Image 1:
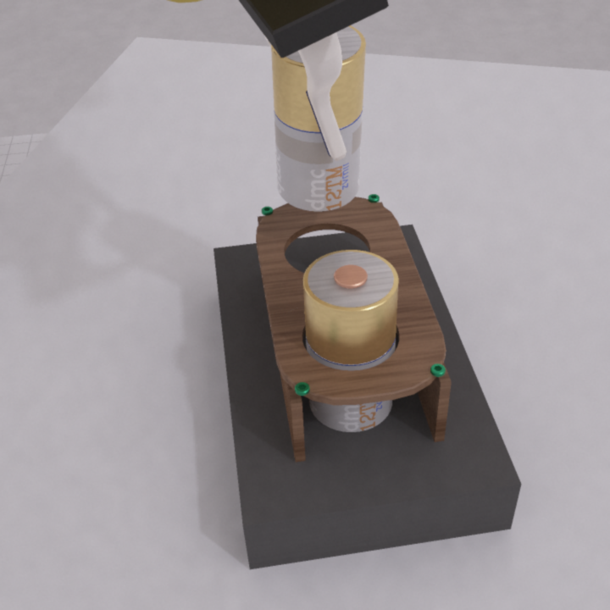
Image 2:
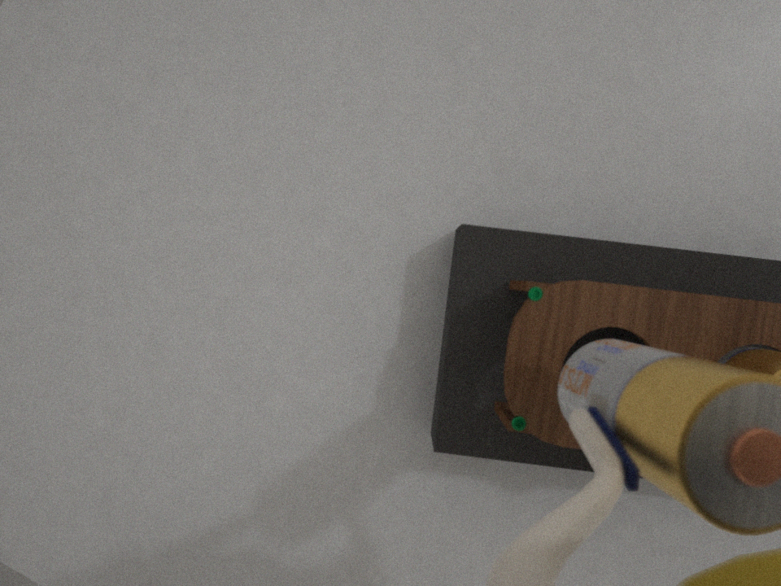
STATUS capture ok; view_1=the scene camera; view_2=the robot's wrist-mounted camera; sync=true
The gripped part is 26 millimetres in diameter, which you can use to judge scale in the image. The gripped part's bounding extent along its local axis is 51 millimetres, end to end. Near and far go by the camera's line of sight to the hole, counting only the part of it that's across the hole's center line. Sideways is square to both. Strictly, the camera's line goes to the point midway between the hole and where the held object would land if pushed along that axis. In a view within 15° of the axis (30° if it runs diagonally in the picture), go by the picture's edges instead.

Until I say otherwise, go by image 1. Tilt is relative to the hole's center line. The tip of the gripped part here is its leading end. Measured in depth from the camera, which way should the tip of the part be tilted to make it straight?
Toward the camera

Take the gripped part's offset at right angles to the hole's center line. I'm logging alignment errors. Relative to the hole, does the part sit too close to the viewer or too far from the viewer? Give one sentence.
It sits too far from the viewer.

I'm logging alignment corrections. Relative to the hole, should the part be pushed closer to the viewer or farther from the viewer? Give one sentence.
It should be pushed closer to the viewer.

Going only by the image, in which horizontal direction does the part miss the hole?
Leftward

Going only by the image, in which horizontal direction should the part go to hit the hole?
Rightward
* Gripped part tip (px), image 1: (318, 185)
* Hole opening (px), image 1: (326, 249)
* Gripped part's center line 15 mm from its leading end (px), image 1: (318, 146)
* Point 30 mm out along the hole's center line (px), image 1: (325, 170)
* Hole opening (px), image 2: (610, 375)
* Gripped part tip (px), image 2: (607, 390)
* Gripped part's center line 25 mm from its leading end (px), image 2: (664, 415)
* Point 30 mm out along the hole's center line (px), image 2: (660, 399)
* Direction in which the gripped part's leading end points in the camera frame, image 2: [-0.07, -0.03, 1.00]
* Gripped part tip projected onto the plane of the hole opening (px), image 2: (581, 375)
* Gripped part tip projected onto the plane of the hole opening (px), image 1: (319, 234)
